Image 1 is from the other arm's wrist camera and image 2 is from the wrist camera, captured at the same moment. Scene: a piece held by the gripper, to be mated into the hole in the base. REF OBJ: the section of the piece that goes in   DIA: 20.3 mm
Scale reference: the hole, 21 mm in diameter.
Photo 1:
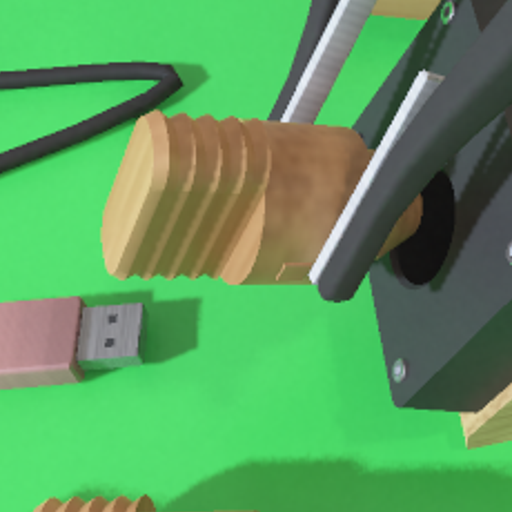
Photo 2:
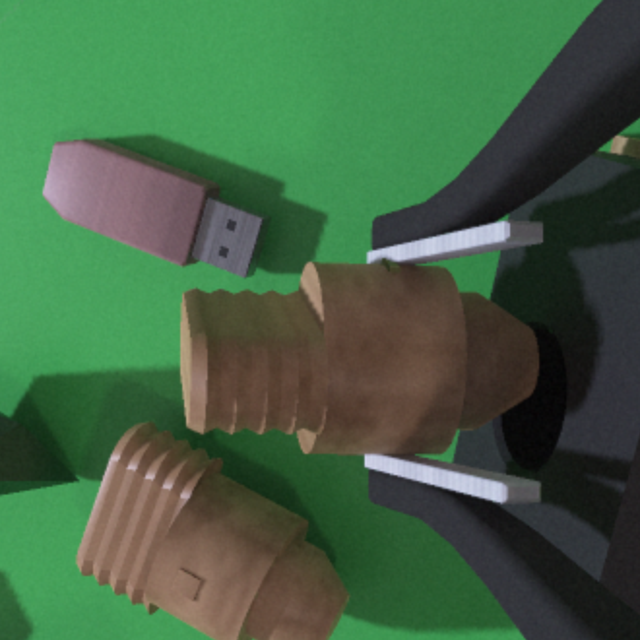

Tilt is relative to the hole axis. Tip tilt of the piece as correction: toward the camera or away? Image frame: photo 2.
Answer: As correction, the tip should be tilted 6° away from the camera.

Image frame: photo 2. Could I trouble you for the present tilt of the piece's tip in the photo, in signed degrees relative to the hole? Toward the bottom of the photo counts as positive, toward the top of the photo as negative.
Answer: -5°

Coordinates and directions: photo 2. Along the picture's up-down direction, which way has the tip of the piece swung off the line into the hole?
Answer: Upward

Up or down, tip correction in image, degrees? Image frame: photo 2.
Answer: Down 5°

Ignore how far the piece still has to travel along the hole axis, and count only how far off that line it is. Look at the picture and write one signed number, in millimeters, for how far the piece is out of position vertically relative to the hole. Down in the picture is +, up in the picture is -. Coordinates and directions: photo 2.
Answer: -5.3 mm

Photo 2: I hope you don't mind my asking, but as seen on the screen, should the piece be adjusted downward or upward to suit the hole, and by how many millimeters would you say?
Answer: Downward, 5.3 mm

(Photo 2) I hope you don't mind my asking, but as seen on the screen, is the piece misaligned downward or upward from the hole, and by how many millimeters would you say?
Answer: Upward, 5.3 mm
